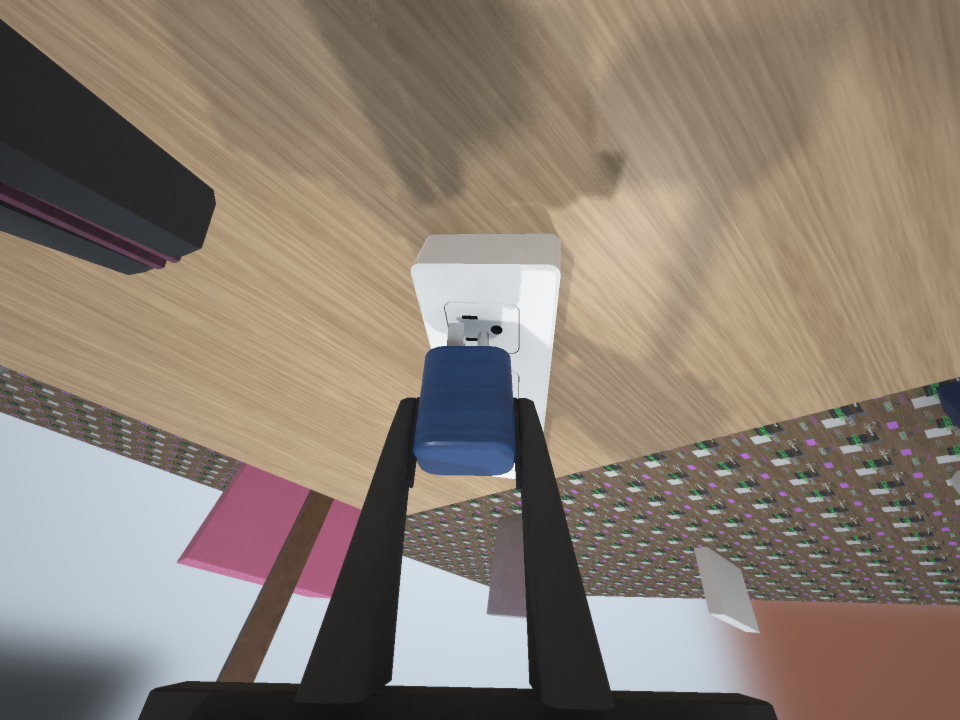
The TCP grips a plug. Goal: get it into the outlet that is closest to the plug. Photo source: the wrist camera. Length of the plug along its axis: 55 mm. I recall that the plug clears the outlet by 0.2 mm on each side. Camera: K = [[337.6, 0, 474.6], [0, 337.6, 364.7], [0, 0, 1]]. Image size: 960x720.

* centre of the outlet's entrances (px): (483, 329)
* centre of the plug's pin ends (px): (469, 334)
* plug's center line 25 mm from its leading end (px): (467, 383)
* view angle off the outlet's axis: 43 degrees
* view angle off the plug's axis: 48 degrees
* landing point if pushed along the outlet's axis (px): (471, 327)
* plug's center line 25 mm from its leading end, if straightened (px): (457, 379)

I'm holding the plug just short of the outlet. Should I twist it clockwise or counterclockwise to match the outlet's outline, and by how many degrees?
Counterclockwise, 5 degrees.

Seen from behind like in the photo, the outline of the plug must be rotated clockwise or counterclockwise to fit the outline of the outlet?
counterclockwise

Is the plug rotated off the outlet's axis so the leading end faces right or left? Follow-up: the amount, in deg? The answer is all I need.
9 degrees left

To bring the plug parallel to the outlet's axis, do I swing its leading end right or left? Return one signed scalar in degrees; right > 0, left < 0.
9

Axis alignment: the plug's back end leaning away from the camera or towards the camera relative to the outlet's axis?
away

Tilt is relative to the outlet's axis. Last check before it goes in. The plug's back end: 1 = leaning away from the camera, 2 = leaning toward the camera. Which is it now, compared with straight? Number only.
1
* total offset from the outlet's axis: 5.2 mm
